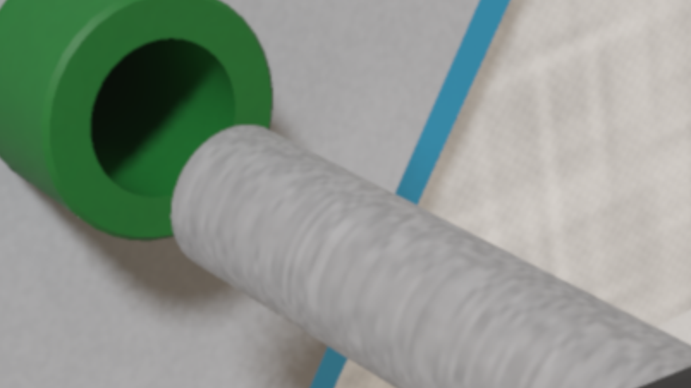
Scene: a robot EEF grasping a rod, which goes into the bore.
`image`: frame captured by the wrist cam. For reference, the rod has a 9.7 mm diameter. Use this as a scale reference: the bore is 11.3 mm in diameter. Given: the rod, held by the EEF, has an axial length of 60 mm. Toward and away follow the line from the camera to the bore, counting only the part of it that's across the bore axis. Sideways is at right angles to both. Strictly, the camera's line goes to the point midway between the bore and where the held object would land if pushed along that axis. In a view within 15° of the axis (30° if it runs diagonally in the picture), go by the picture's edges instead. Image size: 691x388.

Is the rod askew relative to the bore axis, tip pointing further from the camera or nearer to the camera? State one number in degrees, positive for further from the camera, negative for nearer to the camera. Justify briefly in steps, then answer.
If it were straight, the rod would be seen about 35° from end-on
It's seen about 42° from end-on
Its back end leans 42 - 35 = 7° further from the camera, so its tip points nearer to the camera
=> -7
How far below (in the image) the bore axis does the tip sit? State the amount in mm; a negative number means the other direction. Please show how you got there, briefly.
Tip at (234, 197), bore at (164, 118)
Gap along the axis ≈ 11.7 mm
Pushed straight in, it lands at (150, 147)
Its miss has a component of 31.9 px toward the bottom of the picture
Scale that way ≈ 14.53 px/mm
Offset = 31.9 / 14.53 = 2.2 mm
=> 2.2
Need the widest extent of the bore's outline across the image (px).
164 px
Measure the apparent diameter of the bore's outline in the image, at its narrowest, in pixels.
139 px
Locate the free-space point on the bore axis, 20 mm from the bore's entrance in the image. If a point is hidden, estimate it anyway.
(318, 205)
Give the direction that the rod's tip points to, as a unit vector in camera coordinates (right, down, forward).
[-0.61, -0.40, 0.68]
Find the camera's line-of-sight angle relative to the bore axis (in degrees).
32°
